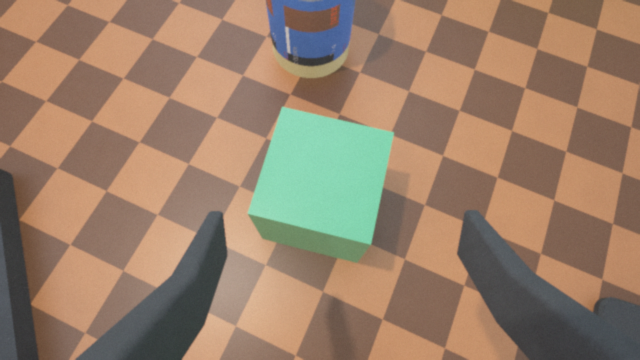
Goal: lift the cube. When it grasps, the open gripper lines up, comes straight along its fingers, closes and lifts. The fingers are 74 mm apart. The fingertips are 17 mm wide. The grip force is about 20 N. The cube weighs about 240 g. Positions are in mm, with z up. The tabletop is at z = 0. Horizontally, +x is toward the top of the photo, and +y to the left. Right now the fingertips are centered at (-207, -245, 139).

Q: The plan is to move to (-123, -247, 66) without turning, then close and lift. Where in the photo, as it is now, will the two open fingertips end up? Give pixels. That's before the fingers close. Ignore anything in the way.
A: (267, 114) and (399, 114)

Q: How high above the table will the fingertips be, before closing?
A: 66 mm

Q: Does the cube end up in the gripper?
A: No
